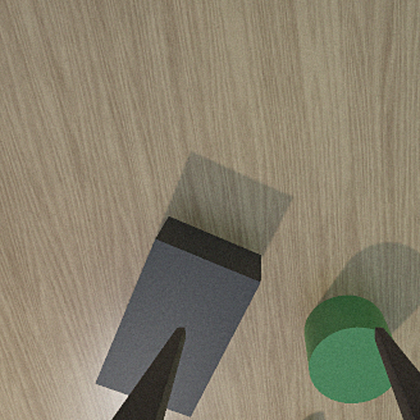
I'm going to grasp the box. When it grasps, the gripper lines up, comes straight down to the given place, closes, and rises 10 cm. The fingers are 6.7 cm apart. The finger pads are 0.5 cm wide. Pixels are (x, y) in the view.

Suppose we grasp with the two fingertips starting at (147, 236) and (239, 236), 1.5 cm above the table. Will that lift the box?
No.
